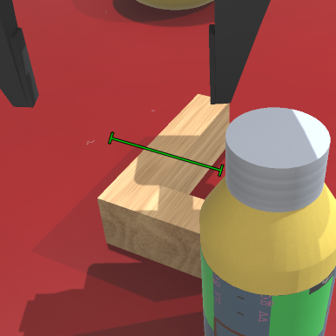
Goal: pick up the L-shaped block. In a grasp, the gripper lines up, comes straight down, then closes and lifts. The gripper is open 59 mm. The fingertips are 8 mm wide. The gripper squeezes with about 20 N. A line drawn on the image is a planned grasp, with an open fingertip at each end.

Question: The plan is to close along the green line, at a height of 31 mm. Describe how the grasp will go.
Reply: The fingers miss it, and close on air.
